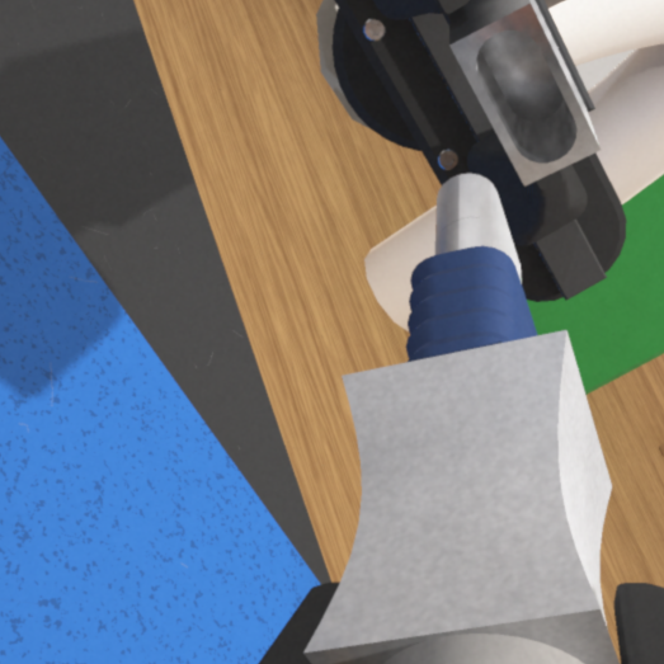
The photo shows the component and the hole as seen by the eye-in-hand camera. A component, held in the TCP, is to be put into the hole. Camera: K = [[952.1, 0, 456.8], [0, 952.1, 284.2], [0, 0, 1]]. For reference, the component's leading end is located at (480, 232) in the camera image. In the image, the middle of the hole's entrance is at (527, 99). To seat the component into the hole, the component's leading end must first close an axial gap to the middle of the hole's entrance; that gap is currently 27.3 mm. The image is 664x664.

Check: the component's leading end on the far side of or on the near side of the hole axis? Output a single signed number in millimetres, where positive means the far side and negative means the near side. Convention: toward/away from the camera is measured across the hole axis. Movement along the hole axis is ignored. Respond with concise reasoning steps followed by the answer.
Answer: Tip at (480, 232), hole at (527, 99)
Gap along the axis ≈ 27.3 mm
Pushed straight in, it lands at (476, 162)
Its miss has a component of 55.8 px to the far side
Scale that way ≈ 5.52 px/mm
Offset = 55.8 / 5.52 = 10.1 mm
Final answer: 10.1
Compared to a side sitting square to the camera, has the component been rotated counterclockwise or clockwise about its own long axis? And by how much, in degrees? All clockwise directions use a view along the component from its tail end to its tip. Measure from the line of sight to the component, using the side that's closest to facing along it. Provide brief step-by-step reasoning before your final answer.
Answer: Across its tip, its midline runs from (452, 238) to (507, 226)
Square to the camera, that would run from (451, 232) to (508, 231)
So it's rolled about 14° counterclockwise
Final answer: Counterclockwise, 14 degrees
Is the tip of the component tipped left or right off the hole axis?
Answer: Right
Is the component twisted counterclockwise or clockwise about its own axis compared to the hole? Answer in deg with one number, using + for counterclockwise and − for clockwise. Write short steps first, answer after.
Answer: Across its tip, its midline runs from (452, 238) to (507, 226)
Matched to the hole, that would run from (455, 242) to (505, 221)
So it's rolled about 12° clockwise
Final answer: -12
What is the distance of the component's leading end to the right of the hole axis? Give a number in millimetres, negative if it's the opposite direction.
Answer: -9.9
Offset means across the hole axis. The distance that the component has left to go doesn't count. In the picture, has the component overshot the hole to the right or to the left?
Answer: It has overshot to the left.
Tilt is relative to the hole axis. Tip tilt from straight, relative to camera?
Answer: 10° toward the camera.
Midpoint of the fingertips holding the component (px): (488, 595)
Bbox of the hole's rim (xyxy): [476, 30, 576, 162]
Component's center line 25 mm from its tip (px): (482, 348)
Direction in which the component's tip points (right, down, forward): [0.01, -0.64, 0.77]
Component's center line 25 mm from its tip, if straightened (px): (484, 320)
